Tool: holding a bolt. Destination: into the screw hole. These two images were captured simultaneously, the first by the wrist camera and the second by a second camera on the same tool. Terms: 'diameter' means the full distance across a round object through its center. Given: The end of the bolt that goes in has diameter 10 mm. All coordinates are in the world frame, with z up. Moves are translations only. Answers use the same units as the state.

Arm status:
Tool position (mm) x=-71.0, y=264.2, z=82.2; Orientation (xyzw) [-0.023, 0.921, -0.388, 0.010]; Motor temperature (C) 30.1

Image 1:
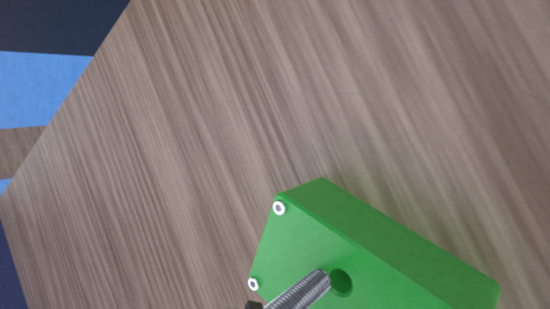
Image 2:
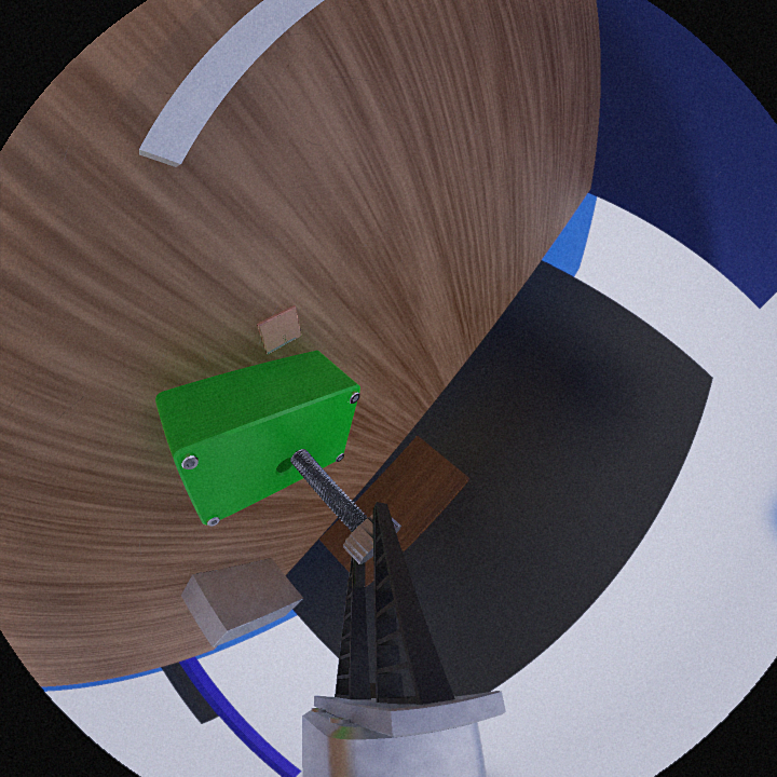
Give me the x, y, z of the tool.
x=-71.0, y=264.2, z=82.2
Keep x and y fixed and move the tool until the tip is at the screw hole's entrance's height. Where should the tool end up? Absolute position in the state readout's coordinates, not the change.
x=-71.0, y=264.2, z=82.0
